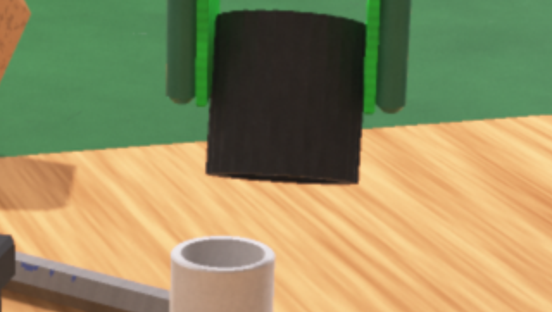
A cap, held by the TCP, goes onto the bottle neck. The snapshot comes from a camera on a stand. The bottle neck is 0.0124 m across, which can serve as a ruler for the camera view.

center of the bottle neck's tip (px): (223, 252)
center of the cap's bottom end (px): (282, 179)
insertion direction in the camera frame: [-0.05, 0.94, 0.32]
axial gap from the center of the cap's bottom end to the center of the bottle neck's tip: 10.1 mm
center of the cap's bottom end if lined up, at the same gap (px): (224, 172)
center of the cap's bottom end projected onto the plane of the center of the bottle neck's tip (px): (279, 260)
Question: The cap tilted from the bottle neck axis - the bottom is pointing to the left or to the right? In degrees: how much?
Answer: left, 2°
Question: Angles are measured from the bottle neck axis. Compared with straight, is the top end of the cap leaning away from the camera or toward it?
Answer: Away
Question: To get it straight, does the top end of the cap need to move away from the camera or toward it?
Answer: Toward
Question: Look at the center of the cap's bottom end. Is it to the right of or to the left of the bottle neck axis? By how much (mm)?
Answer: right, 6.7 mm
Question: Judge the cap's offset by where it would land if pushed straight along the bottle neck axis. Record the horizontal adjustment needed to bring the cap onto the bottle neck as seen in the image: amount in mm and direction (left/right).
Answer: 6.7 mm left
